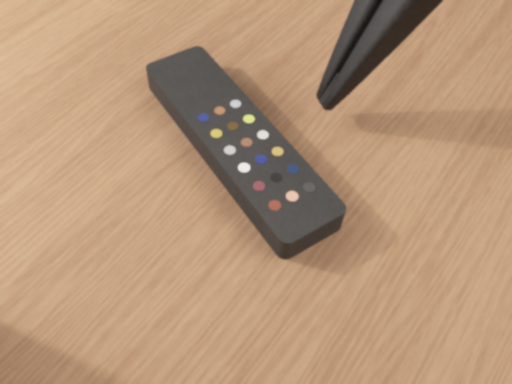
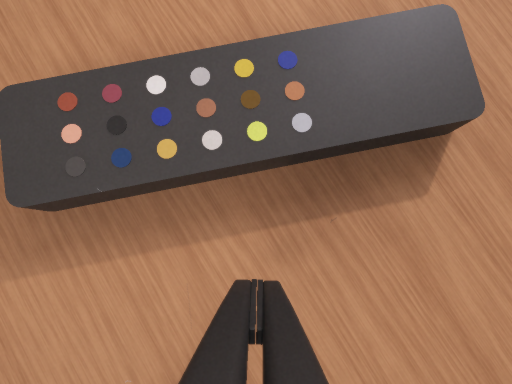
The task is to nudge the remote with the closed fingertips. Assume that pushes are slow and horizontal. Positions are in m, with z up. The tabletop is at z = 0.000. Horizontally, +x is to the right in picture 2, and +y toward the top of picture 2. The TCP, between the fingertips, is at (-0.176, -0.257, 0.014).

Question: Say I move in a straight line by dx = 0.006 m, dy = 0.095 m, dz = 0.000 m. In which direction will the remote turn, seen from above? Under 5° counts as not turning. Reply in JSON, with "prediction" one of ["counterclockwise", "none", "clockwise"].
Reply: {"prediction": "counterclockwise"}

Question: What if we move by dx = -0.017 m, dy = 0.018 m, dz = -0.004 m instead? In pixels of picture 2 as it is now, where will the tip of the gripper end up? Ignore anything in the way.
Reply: (208, 233)

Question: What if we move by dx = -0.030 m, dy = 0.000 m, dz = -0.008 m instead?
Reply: (175, 282)

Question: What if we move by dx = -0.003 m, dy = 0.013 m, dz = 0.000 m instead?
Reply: (247, 247)

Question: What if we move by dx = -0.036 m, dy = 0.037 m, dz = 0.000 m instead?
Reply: (155, 177)
